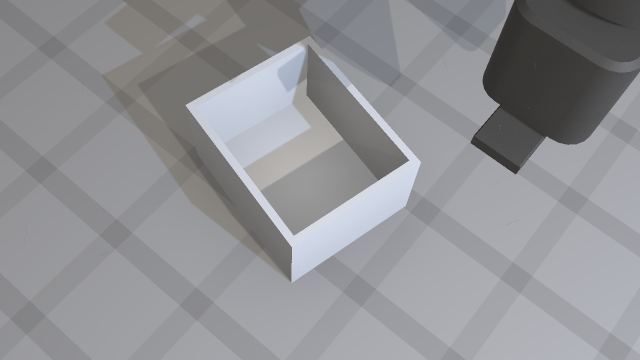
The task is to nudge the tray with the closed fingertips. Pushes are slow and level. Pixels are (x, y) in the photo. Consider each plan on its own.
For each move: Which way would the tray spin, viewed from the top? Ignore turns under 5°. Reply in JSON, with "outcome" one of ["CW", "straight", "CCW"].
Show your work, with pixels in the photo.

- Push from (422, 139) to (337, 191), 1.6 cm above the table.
Center of mass: (300, 162)
Looking along the push, its line passes 2.3 cm left of the center of mass.
Pushing on the left turns it clockwise.
Answer: {"outcome": "CW"}

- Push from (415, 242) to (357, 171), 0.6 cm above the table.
Center of mass: (300, 162)
Looking along the push, its line passes 2.7 cm right of the center of mass.
Pushing on the right turns it counterclockwise.
Answer: {"outcome": "CCW"}

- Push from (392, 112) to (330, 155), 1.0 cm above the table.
Center of mass: (300, 162)
Looking along the push, its line passes 0.2 cm left of the center of mass.
That leaves almost no lever to turn it.
Answer: {"outcome": "straight"}
